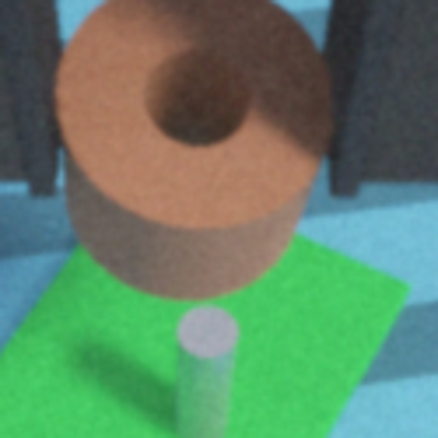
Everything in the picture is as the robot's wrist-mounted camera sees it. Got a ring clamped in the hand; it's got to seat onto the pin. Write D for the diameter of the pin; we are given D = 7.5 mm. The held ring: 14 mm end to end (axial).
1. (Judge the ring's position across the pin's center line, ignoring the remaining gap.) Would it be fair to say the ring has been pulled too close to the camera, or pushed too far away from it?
pulled
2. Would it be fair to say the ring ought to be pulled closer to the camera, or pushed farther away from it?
pushed
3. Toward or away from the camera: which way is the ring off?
Toward the camera
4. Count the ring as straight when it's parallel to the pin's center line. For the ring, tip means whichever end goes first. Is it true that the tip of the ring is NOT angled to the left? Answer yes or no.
no
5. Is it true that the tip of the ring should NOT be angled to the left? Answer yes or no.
yes
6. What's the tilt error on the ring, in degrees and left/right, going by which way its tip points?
4° left
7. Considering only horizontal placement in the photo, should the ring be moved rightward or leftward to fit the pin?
It should be moved rightward.
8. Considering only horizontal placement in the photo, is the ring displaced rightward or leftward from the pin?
It's displaced leftward.
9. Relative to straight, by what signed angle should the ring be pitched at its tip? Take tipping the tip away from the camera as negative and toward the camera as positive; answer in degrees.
+11°
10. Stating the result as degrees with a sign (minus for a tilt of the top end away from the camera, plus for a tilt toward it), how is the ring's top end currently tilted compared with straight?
+11°
